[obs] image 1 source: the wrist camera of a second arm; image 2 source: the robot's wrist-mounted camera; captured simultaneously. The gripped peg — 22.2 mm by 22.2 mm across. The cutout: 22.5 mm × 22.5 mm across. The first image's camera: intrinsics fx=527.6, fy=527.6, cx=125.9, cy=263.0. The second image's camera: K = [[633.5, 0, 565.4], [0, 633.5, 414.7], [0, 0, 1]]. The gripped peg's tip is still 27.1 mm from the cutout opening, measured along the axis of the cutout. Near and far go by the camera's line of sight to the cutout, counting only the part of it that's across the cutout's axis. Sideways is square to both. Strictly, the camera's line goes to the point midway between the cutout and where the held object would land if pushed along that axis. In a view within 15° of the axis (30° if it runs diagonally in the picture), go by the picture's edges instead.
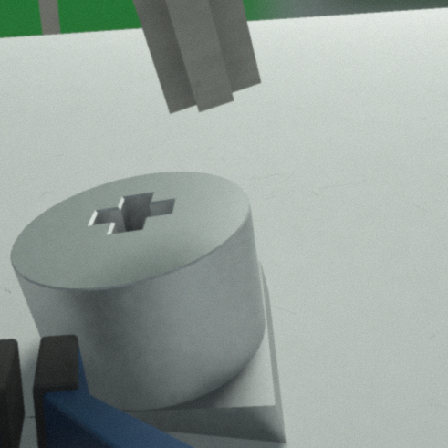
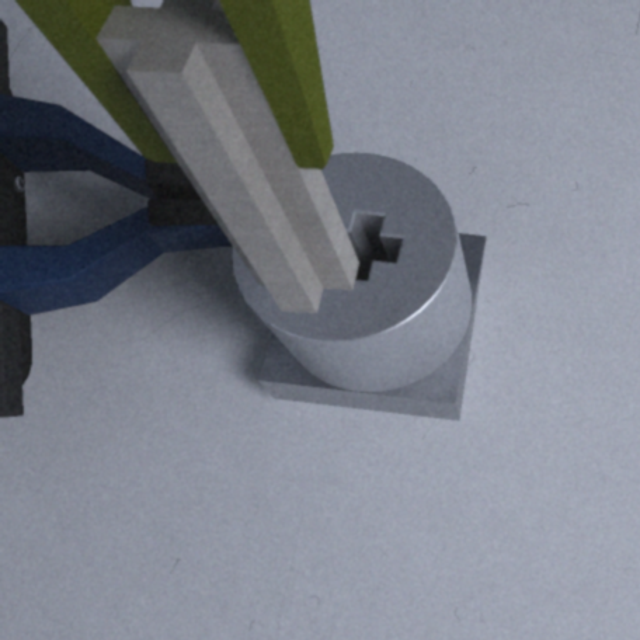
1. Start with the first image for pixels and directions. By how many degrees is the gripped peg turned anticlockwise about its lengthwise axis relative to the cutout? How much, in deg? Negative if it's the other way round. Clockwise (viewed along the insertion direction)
4
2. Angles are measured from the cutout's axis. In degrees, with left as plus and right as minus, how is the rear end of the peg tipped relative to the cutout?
+7°
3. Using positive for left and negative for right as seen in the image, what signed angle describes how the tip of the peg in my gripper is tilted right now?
-7°
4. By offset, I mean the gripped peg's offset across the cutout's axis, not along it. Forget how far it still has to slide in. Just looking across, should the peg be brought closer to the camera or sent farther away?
farther away
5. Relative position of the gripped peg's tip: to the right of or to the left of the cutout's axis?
Right
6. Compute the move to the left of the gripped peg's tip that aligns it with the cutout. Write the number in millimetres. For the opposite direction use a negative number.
27
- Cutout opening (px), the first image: (131, 211)
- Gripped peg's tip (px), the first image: (213, 94)
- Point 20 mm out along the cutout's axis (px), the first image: (114, 143)
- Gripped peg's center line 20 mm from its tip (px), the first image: (189, 9)
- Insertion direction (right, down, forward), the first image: [0.23, 0.85, 0.48]
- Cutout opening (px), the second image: (361, 245)
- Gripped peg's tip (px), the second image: (309, 274)
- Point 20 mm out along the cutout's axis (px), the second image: (340, 200)
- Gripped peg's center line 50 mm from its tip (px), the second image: (208, 83)
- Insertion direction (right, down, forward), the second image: [-0.02, 0.33, 0.94]
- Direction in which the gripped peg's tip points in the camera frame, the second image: [-0.02, 0.44, 0.90]
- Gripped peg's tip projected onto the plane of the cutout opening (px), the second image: (344, 326)
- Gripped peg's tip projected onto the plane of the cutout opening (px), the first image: (228, 195)
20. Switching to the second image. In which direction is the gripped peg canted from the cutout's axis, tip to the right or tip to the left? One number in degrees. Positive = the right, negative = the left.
-3
